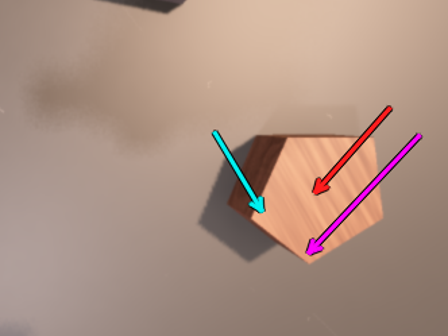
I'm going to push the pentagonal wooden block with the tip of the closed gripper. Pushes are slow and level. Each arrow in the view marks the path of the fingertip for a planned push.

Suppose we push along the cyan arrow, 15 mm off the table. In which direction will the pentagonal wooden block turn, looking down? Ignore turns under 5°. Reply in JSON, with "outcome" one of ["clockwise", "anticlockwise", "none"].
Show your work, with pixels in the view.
The push goes from [214, 132] to [261, 210].
In the view, it goes mostly down.
The center of mass is at [301, 190]. Projected to the push's height, it's at [296, 188].
The push's line passes left of the center of mass.
Pushing down, left of the center of mass, turns it counterclockwise.
Answer: {"outcome": "anticlockwise"}
